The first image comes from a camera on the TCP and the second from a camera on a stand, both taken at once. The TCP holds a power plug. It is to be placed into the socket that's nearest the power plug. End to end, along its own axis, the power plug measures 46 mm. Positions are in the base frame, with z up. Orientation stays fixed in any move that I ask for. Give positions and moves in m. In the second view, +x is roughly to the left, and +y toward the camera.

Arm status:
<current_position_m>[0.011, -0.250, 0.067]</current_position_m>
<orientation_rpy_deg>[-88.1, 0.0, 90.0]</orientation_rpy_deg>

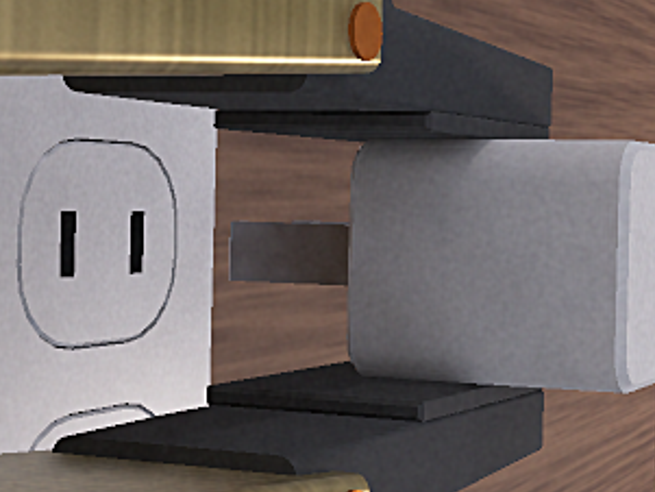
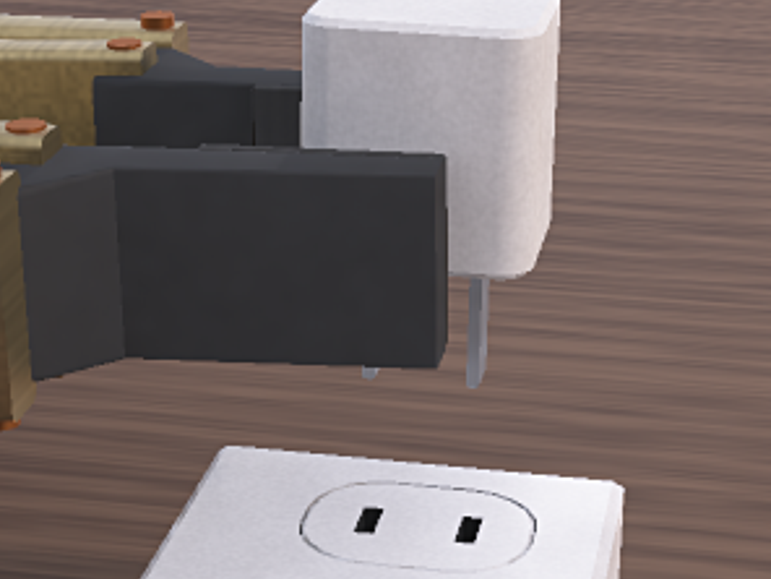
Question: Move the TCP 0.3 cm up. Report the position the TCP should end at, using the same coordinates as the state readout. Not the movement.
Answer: [0.011, -0.250, 0.070]
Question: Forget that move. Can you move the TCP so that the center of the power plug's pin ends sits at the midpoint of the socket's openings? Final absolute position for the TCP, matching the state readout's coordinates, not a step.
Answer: [0.011, -0.250, 0.047]
